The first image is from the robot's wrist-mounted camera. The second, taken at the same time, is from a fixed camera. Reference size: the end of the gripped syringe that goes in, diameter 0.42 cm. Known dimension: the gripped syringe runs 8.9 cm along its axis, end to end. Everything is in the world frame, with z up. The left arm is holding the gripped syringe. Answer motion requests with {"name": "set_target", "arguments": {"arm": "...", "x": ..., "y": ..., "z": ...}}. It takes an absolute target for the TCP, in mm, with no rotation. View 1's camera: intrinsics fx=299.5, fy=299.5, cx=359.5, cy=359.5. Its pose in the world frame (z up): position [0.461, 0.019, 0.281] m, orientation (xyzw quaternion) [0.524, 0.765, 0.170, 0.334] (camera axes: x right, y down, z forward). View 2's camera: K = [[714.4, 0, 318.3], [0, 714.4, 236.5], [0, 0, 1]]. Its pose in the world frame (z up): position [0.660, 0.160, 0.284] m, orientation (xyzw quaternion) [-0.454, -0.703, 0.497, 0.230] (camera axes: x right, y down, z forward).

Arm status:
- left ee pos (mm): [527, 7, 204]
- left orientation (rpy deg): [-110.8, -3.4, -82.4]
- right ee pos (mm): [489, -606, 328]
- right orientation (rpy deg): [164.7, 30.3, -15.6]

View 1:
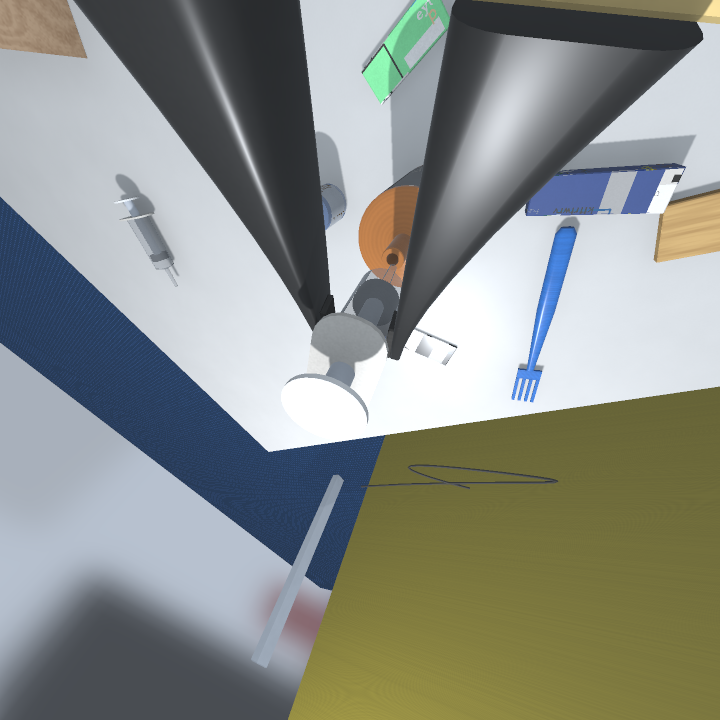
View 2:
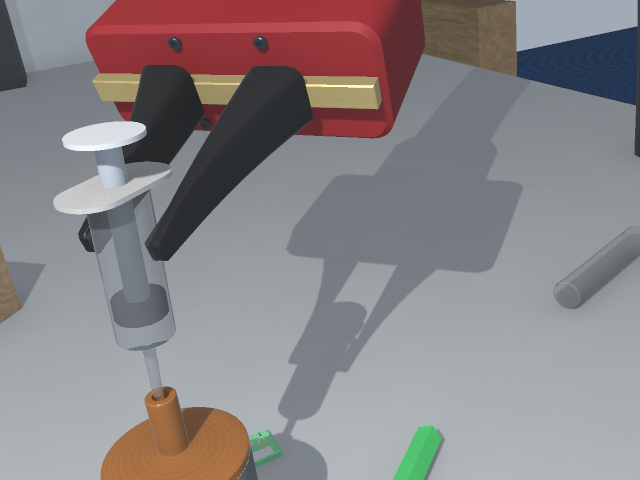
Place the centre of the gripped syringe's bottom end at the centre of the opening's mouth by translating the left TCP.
{"name": "set_target", "arguments": {"arm": "left", "x": 525, "y": 5, "z": 201}}

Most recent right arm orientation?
[164.7, 30.3, -15.6]

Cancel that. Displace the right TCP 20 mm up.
{"name": "set_target", "arguments": {"arm": "right", "x": 489, "y": -606, "z": 348}}
